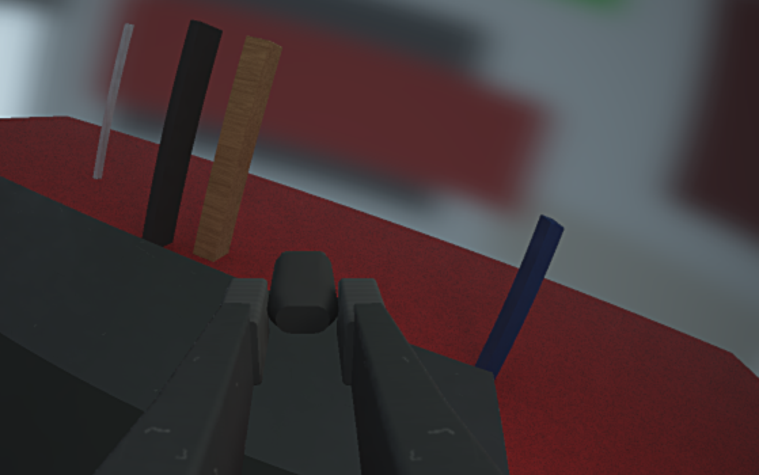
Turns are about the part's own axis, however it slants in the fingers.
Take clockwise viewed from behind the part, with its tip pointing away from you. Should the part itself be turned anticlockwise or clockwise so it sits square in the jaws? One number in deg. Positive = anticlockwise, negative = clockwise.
0

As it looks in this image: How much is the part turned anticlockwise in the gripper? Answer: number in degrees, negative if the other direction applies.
0
